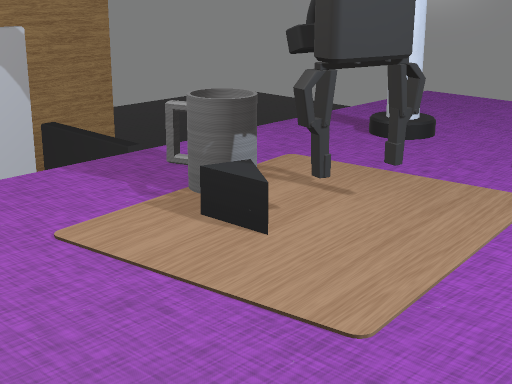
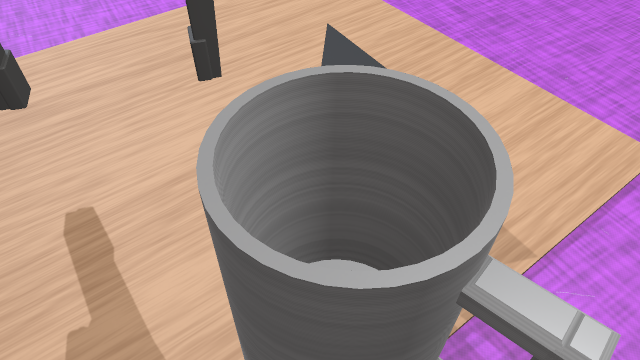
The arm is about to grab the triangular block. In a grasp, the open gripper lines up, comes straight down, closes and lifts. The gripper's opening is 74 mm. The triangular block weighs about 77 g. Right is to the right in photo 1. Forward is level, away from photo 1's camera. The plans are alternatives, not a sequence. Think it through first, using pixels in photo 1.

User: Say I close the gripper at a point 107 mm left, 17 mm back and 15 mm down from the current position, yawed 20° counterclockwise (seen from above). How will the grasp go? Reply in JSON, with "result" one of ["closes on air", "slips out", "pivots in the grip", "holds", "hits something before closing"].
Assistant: Open fingertips: (211, 199) and (264, 181)
Their height above the table: 22 mm
Way in: clear.
The fingers overlap it by 23 mm from their tips.
Width at the pads: 48 mm
Once gripped, the pads press on it about 20° from head-on.
Weight: about 77 g
Center of mass: (239, 193), 10 mm horizontally from the middle of where it's gripped
The pads can hold that.
Answer: {"result": "holds"}

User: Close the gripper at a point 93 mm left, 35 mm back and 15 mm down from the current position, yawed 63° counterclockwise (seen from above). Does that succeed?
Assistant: Open fingertips: (251, 184) and (259, 209)
Their height above the table: 22 mm
Way in: a finger hits the triangular block at (243, 159).
Answer: No

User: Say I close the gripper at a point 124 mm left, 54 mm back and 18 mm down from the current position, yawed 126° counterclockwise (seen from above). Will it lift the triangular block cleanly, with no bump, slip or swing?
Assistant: Open fingertips: (179, 201) and (259, 211)
Their height above the table: 19 mm
Way in: a finger hits the triangular block at (267, 182).
Answer: No.

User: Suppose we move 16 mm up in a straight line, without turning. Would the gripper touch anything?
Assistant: Path of the gripper's tip: (358, 169) to (359, 151)
Height above the table: 37 mm to 54 mm
Nothing is in the way.
Answer: No

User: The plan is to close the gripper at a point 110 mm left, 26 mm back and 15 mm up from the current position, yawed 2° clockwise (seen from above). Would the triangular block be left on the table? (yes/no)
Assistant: Open fingertips: (197, 165) and (272, 155)
Their height above the table: 52 mm
Way in: clear.
Between the pads: nothing. They close 7 mm short of it.
Answer: yes
